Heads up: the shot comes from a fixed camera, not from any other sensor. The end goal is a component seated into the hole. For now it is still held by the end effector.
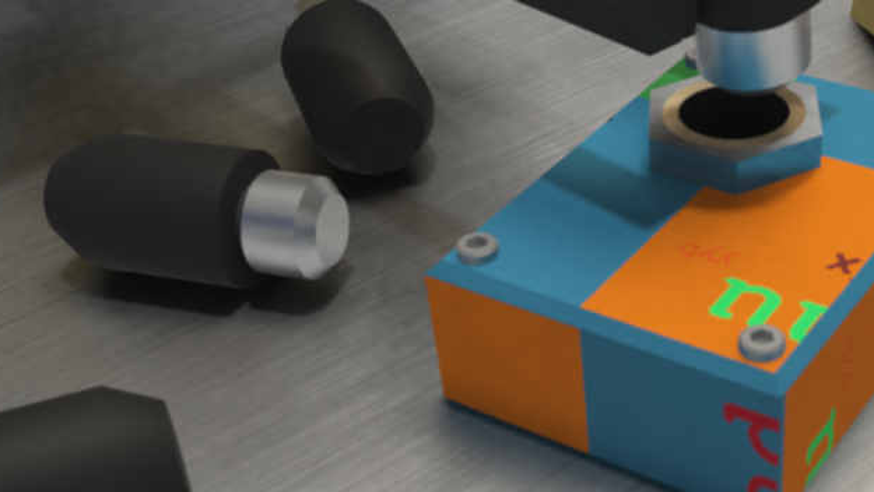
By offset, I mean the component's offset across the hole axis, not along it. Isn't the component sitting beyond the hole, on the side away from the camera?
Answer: No
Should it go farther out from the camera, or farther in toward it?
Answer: Farther out from the camera, 2.7 mm.
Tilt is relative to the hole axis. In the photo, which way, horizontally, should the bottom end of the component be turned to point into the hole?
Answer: Left
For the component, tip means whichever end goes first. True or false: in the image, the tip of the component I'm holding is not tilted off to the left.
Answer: True
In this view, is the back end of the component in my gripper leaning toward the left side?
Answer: Yes
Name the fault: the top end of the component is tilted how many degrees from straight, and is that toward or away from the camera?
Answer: 4 degrees toward the camera
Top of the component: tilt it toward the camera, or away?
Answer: Away
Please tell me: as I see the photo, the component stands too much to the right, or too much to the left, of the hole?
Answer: Too much to the right
